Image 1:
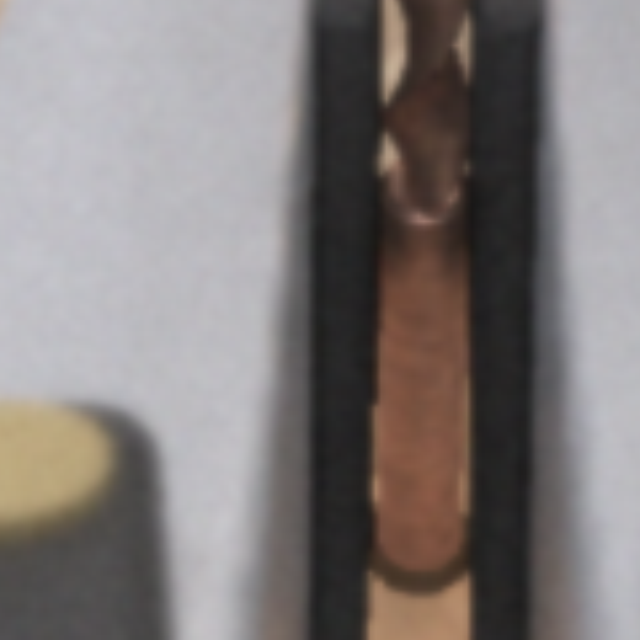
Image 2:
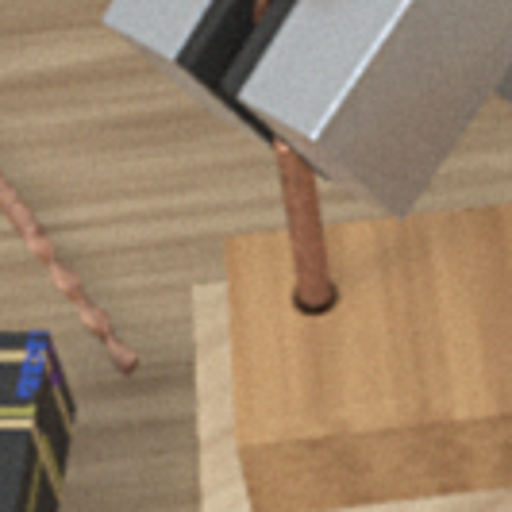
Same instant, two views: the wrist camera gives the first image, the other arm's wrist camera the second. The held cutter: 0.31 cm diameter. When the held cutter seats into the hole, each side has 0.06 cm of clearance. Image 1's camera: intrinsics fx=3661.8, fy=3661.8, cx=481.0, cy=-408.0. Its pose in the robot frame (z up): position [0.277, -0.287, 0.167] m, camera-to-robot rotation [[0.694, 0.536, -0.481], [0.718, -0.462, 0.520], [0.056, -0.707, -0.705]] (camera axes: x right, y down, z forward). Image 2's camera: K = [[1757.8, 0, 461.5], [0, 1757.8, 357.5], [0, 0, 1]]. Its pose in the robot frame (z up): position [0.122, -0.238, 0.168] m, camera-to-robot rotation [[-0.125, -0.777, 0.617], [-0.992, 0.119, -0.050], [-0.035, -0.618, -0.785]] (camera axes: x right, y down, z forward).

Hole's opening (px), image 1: [419, 540]
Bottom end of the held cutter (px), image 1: [420, 540]
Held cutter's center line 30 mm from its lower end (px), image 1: [427, 21]
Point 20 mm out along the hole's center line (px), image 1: [445, 231]
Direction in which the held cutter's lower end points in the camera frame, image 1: [-0.02, 0.73, 0.68]
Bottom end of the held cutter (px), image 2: [315, 294]
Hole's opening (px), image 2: [315, 296]
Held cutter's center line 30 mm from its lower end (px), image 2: [280, 61]
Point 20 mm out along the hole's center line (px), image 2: [291, 141]
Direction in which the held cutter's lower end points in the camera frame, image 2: [0.03, 0.58, 0.82]
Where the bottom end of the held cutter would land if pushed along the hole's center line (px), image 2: [316, 295]
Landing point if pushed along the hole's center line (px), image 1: [419, 543]

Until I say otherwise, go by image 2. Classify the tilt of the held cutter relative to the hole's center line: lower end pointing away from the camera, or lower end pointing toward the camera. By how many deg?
Away, 3 deg

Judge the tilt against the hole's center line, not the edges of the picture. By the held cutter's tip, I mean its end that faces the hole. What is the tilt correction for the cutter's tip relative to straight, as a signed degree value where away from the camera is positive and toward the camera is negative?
-3°

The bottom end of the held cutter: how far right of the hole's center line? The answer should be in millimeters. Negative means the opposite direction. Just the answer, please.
+0.1
